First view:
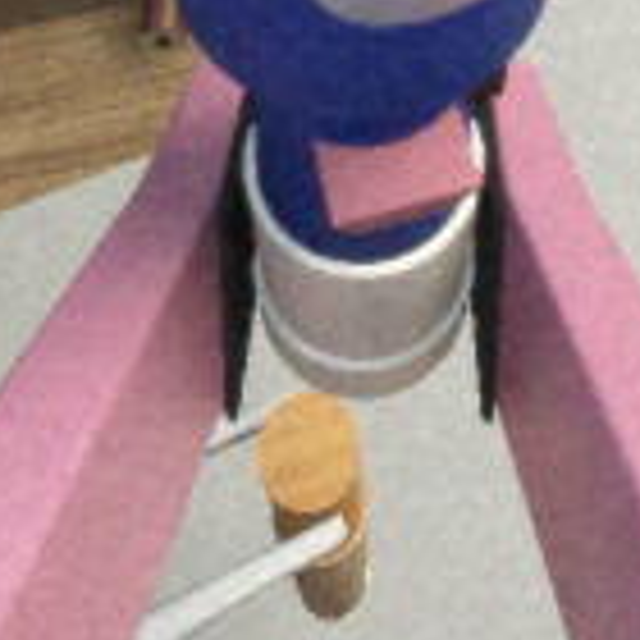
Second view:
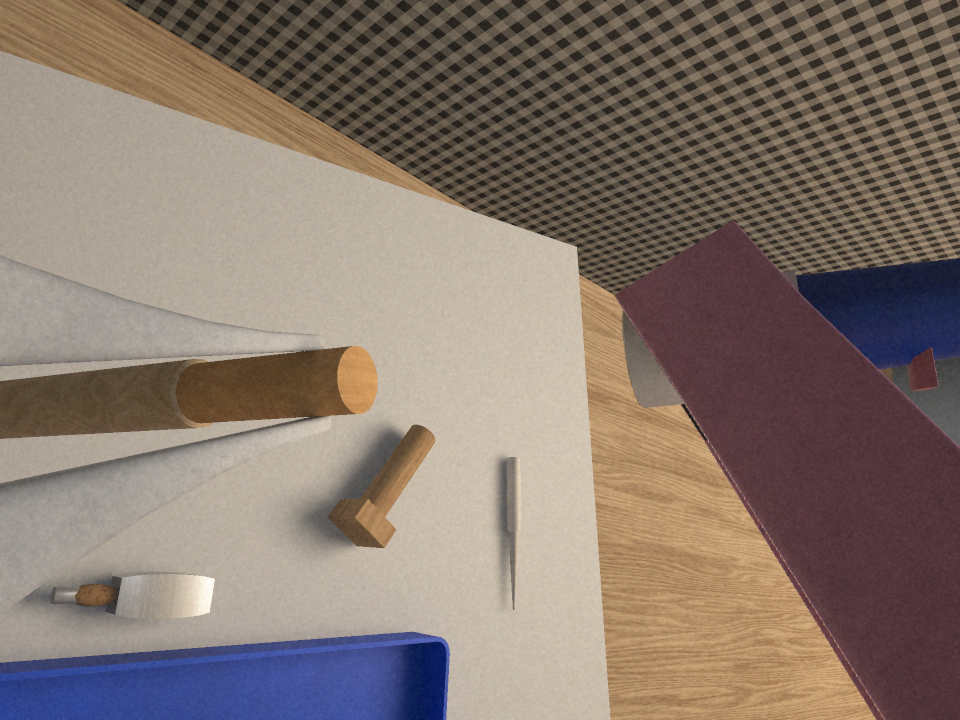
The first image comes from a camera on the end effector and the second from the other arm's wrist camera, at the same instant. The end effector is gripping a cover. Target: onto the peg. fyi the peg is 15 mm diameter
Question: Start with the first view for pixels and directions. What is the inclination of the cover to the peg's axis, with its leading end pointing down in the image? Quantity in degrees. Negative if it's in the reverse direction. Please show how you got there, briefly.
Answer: Leading end at (364, 282)
50 mm back along its center line: (363, 24)
If it were straight, that would be at (362, 55)
The difference has a component of 31.4 px up in the image
At about 12.35 px/mm, that's 31.4 / 12.35 = 2.5 mm
Its back end leans asin(2.5 / 50) = 3° that way, so its leading end points down in the image
=> 3

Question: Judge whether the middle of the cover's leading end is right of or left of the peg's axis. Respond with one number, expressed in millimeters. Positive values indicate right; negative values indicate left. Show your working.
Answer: Leading end at (364, 282), peg at (308, 449)
Gap along the axis ≈ 59.1 mm
Pushed straight on, it lands at (365, 413)
Its miss has a component of 55.8 px right
Scale that way ≈ 6.83 px/mm
Offset = 55.8 / 6.83 = 8.2 mm
=> 8.2

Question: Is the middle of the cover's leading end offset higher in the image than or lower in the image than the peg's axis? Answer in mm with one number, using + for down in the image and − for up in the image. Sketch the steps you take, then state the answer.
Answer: Leading end at (364, 282), peg at (308, 449)
Gap along the axis ≈ 59.1 mm
Pushed straight on, it lands at (365, 413)
Its miss has a component of 36.0 px up in the image
Scale that way ≈ 7.92 px/mm
Offset = 36.0 / 7.92 = 4.5 mm
=> -4.5
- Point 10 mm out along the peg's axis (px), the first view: (305, 434)
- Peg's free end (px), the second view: (358, 379)
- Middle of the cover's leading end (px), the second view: (636, 350)
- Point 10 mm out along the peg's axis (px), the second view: (397, 376)
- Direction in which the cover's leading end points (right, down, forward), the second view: [-0.91, 0.13, 0.40]
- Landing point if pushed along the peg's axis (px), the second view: (381, 373)

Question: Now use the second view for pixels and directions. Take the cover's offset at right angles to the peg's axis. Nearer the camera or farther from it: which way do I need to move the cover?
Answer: Nearer the camera.

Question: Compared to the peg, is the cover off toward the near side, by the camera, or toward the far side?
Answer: Toward the far side, 9.3 mm.
